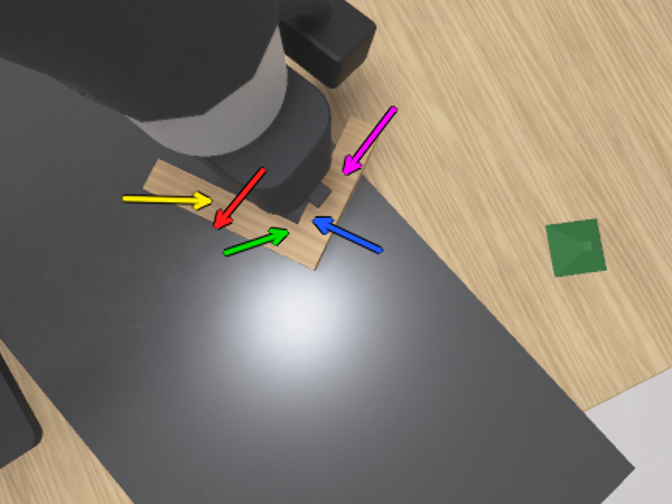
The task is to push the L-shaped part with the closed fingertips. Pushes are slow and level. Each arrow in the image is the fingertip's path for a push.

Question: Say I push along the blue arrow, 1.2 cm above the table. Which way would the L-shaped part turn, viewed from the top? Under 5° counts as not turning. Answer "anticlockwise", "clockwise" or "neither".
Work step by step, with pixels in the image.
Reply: The push goes from (379, 250) to (316, 220).
In the image, it goes mostly left.
The center of mass is at (279, 202).
The push's line passes through the center of mass.
Pushing left, through the center of mass, slides it with almost no turn.
Answer: neither
